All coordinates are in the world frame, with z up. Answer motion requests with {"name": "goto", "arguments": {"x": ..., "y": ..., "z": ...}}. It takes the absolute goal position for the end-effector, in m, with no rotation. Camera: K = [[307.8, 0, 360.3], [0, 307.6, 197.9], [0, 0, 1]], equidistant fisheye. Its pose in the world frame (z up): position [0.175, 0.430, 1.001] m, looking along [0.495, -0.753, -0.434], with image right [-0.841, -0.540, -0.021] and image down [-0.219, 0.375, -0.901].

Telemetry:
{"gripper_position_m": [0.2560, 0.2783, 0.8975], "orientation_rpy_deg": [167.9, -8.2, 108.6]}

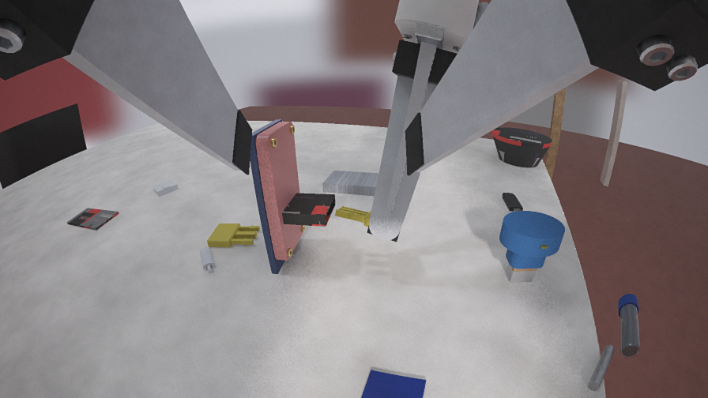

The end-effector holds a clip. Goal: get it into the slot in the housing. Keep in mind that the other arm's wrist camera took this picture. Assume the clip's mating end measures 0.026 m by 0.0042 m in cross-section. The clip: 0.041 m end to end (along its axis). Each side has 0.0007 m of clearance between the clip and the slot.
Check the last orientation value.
[167.9, -8.2, 108.6]
